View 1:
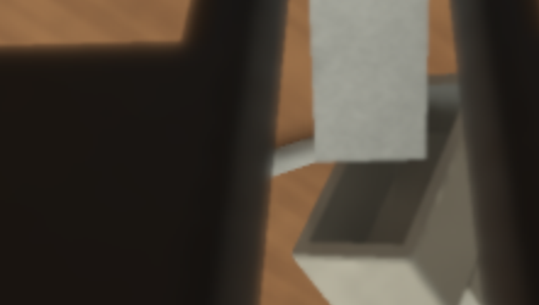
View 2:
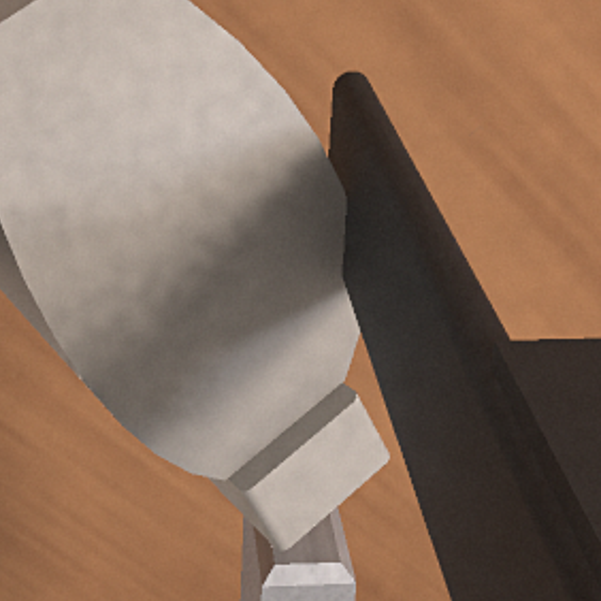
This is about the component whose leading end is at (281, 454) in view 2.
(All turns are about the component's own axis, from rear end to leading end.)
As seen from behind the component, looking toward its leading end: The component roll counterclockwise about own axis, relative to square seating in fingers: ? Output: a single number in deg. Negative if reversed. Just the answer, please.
26
